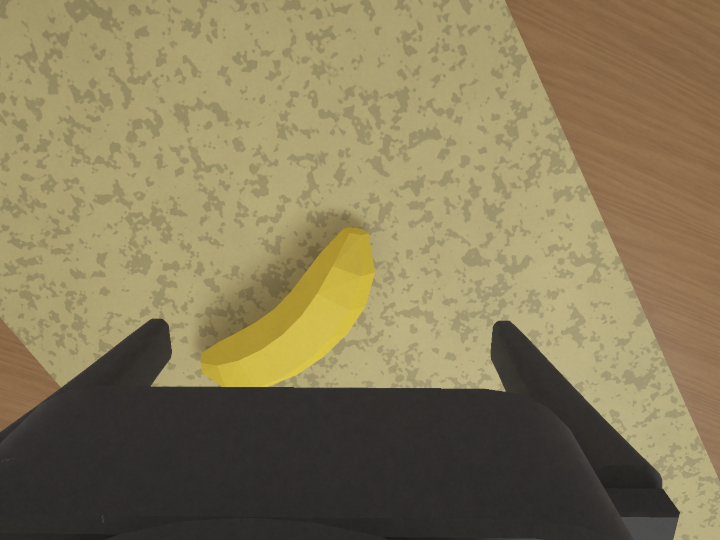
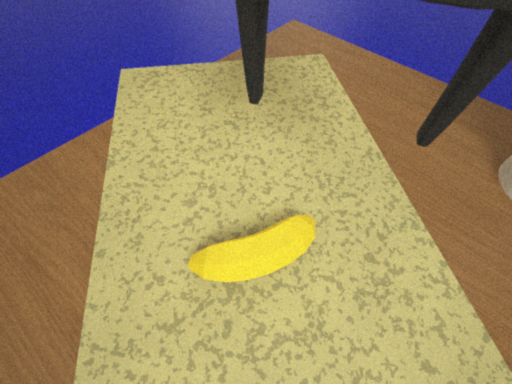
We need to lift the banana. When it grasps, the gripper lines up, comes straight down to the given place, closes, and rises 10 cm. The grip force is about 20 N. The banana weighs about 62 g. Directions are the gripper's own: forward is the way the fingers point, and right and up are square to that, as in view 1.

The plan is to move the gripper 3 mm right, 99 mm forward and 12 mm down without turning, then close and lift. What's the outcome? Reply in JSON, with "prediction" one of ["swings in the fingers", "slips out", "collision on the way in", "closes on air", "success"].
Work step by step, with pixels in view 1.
Open fingertips: [254, 265] and [449, 266]
Their height above the table: 19 mm
Way in: clear.
The fingers overlap it by 8 mm from their tips.
They meet a corner or a slope.
That's too steep for friction to hold.
Answer: {"prediction": "slips out"}

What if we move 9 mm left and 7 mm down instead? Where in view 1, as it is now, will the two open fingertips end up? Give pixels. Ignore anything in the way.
[141, 359] and [457, 361]

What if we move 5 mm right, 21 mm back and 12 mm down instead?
[166, 421] and [524, 423]

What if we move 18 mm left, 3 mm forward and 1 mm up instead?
[111, 331] and [425, 333]

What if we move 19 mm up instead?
[162, 276] and [497, 277]
